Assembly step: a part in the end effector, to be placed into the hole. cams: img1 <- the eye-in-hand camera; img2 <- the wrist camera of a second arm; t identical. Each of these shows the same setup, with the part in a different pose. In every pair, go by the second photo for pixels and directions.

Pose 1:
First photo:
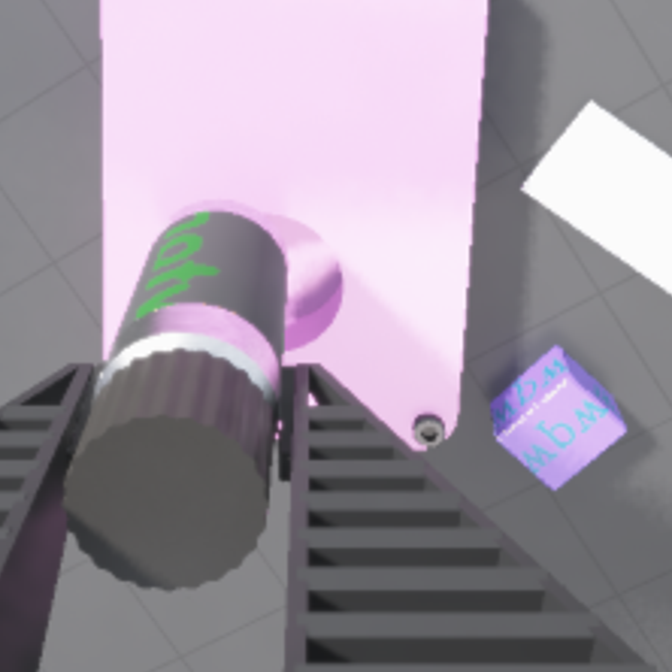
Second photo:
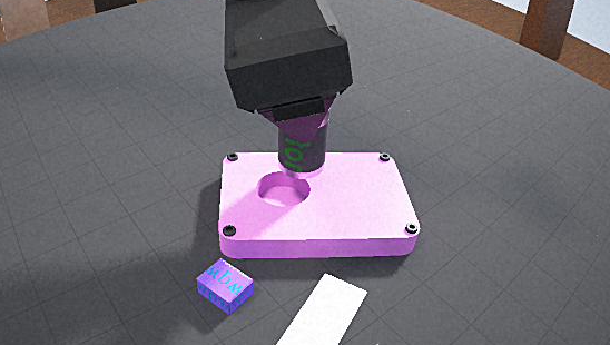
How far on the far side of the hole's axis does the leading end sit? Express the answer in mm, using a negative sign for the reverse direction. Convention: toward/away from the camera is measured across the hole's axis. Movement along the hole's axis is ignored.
9.0

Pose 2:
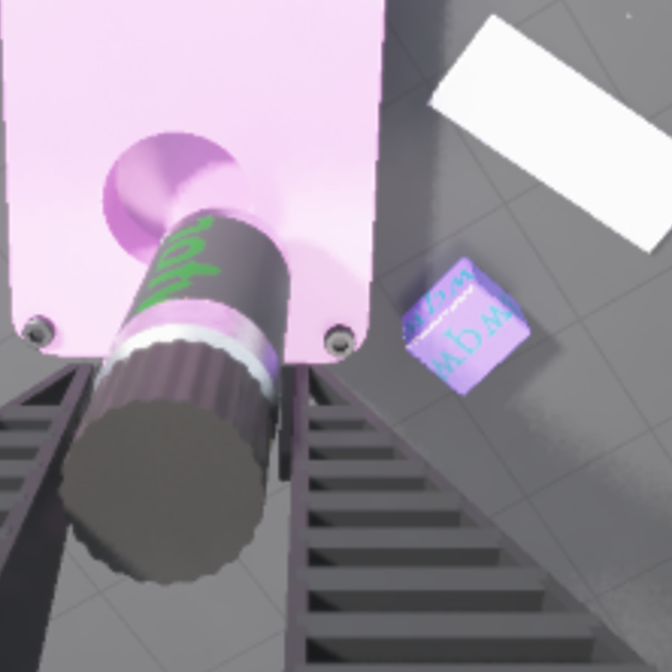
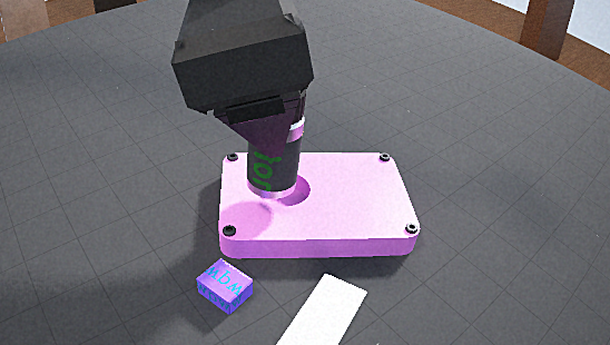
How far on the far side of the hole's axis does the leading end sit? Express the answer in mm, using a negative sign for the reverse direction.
-10.9
